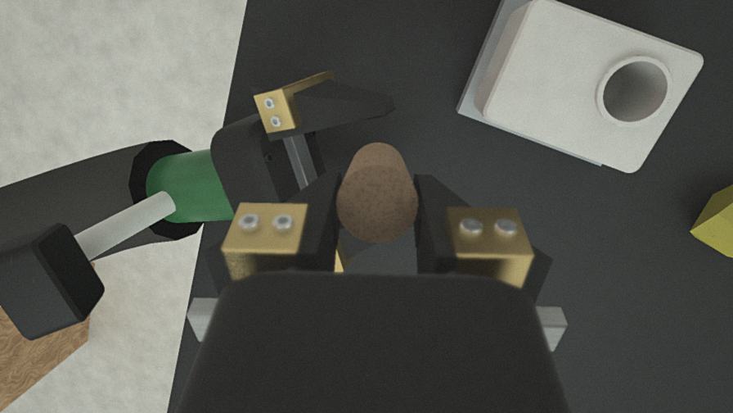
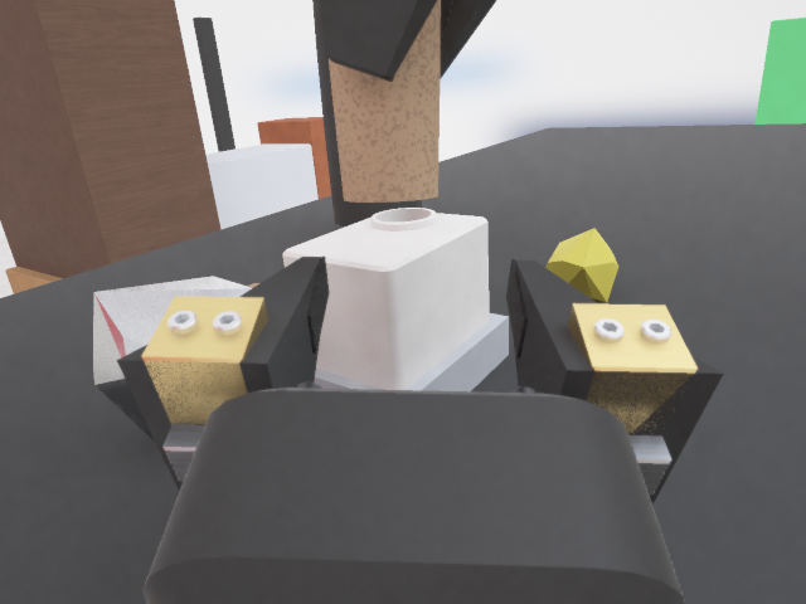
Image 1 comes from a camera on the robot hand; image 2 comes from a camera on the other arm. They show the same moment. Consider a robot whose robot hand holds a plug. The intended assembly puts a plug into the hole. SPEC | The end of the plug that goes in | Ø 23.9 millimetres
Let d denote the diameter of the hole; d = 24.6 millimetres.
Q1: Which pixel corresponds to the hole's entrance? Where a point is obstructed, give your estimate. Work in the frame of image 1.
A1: (634, 92)

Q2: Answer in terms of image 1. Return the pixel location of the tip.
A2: (377, 169)

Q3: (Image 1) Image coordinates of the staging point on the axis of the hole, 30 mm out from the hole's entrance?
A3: (673, 98)

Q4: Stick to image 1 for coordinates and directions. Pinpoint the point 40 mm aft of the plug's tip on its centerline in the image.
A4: (377, 200)

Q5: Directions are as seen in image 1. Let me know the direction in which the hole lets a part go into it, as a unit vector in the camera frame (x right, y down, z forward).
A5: [0.15, -0.33, 0.93]

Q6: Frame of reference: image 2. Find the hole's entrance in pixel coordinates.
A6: (403, 215)

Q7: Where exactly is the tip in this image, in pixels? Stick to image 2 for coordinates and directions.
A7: (391, 197)

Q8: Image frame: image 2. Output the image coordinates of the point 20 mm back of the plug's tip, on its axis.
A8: (386, 107)

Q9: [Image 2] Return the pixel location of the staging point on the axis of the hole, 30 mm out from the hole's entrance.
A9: (397, 144)

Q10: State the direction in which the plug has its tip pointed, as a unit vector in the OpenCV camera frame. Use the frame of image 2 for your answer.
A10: [0.04, 0.96, 0.27]

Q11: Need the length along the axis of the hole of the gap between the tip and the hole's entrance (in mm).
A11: 29.7 mm

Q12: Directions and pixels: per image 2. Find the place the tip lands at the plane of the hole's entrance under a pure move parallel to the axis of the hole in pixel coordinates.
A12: (400, 313)

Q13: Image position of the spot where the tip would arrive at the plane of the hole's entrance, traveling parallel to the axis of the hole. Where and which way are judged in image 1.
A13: (385, 154)

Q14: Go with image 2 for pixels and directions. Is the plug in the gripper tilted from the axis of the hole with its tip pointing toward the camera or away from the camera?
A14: toward

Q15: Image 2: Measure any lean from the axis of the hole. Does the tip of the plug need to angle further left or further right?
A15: Further right

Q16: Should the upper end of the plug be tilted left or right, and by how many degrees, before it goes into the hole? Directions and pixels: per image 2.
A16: Left, 2 degrees

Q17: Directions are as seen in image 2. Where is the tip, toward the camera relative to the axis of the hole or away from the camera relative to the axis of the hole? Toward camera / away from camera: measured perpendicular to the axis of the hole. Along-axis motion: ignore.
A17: toward

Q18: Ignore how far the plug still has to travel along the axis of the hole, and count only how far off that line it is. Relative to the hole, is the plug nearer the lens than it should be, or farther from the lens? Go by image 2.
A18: Nearer
